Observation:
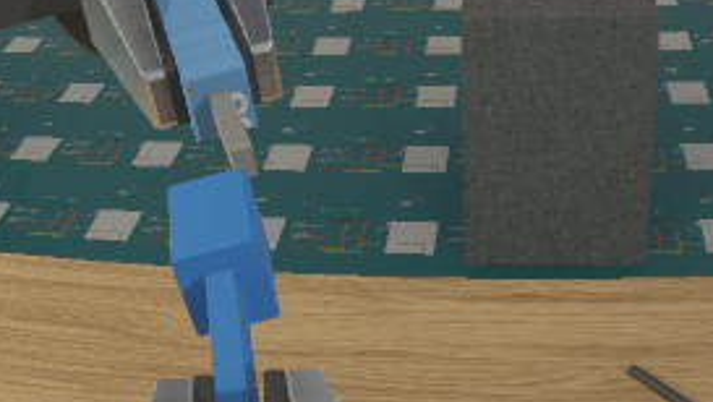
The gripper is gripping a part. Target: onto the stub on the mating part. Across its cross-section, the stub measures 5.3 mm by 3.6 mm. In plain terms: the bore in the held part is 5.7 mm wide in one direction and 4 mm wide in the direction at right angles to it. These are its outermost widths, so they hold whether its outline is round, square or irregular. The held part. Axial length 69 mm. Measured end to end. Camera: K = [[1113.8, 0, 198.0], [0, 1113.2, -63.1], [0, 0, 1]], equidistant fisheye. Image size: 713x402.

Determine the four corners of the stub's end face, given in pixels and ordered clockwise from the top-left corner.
(230, 152), (252, 146), (258, 174), (236, 180)

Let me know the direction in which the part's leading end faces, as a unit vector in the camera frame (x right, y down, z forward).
[-0.04, -0.32, 0.95]

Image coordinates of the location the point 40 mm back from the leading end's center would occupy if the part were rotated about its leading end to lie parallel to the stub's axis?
(274, 384)

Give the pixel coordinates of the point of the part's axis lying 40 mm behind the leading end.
(237, 393)

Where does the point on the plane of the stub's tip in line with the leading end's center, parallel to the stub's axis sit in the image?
(206, 177)

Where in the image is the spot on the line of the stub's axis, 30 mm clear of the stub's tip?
(286, 270)

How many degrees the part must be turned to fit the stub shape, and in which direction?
4° clockwise

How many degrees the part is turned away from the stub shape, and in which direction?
4° counterclockwise

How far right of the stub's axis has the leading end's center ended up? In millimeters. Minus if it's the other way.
-6.3

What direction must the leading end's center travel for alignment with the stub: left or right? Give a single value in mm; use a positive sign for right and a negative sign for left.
6.3

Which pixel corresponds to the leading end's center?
(218, 212)

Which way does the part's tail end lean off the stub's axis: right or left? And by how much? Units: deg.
Left, 6°

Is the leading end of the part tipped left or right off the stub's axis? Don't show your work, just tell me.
Right

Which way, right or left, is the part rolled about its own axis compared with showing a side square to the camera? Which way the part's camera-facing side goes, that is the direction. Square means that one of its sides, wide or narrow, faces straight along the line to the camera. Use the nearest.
Left

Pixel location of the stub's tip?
(244, 163)

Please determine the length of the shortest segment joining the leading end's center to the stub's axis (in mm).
6.3 mm
